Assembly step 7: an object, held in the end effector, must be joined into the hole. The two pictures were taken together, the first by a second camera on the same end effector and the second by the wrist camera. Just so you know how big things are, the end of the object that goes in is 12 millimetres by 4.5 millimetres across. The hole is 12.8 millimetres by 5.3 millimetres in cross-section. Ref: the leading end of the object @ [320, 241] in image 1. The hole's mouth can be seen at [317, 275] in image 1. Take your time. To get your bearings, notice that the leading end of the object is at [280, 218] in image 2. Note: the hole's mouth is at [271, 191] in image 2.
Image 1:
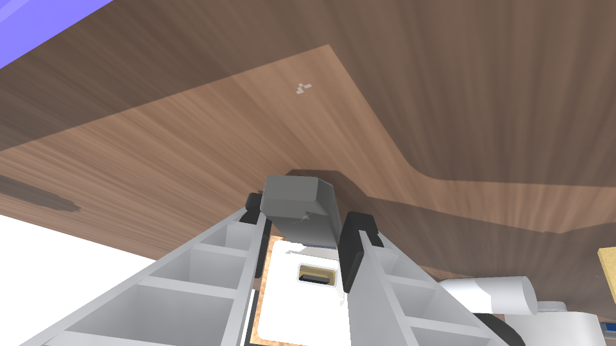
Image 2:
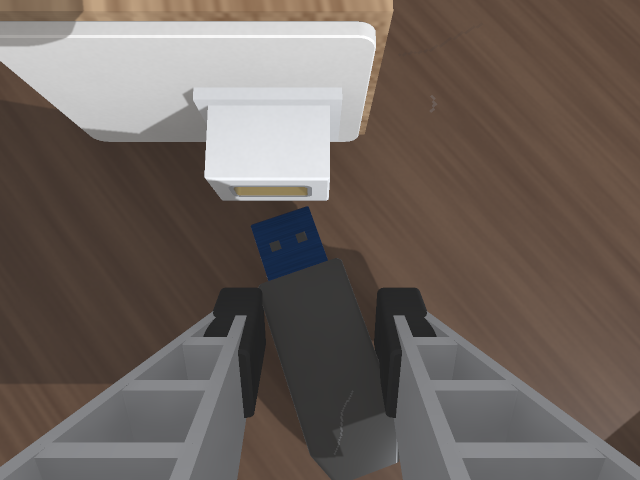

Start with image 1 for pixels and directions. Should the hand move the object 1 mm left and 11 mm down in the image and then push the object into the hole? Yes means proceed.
No. Tilt the object's back end 19.6 degrees right, pivoting on its tip. Then make that move, and guide it straight in.
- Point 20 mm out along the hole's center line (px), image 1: [331, 264]
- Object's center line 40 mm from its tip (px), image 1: [298, 202]
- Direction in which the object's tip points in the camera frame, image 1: [0.17, 0.44, 0.88]
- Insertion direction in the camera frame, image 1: [-0.17, 0.46, 0.87]
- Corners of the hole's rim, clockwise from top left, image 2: [232, 186], [307, 186], [307, 195], [237, 195]
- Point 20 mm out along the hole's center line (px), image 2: [269, 305]
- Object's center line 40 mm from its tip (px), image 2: [349, 419]
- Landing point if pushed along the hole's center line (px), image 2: [280, 207]
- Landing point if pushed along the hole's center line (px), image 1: [319, 243]
